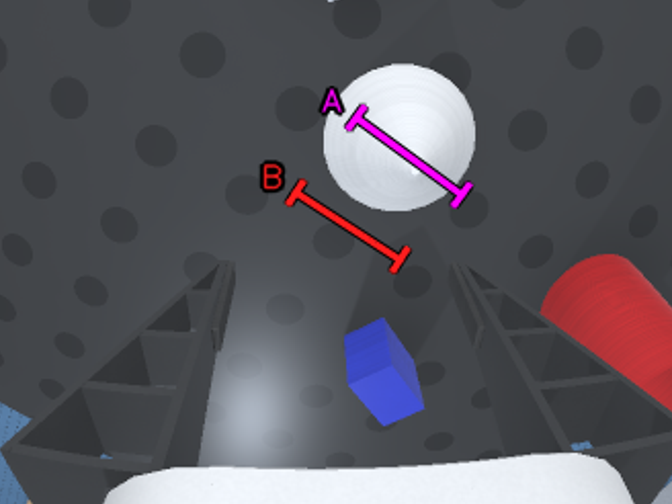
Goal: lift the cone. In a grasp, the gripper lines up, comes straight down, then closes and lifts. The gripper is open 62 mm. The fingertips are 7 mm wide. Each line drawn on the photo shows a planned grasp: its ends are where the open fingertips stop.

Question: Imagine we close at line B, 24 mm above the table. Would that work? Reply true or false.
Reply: false
